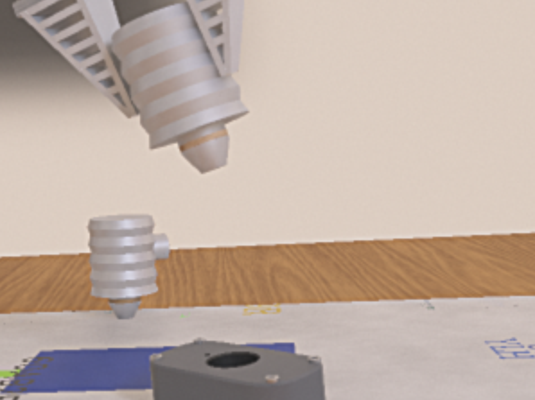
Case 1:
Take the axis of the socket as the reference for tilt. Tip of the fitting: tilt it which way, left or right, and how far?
15.3° to the left
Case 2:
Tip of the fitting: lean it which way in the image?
Left
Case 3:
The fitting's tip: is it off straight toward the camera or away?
Toward, by 7.8°.
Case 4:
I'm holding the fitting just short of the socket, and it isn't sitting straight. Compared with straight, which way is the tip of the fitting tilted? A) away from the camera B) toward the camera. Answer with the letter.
B
